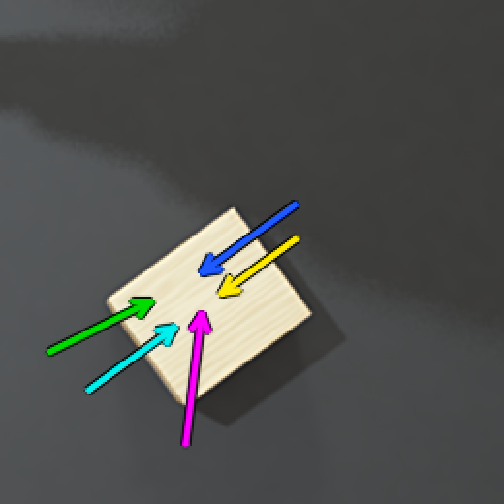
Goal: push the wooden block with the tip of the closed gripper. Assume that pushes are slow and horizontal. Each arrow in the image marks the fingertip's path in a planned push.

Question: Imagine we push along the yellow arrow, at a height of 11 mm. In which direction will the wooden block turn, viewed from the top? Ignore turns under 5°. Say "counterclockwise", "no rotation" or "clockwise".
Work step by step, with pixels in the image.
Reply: The push goes from [296, 238] to [221, 293].
In the image, it goes mostly left.
The center of mass is at [204, 308].
The push's line passes through the center of mass.
Pushing left, through the center of mass, slides it with almost no turn.
Answer: no rotation
